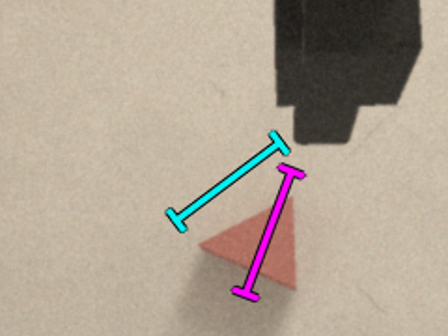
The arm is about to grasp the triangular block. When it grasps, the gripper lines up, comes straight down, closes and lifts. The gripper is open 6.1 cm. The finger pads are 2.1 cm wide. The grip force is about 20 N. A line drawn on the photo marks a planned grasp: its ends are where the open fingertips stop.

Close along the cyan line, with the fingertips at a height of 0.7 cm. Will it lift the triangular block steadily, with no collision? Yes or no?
No
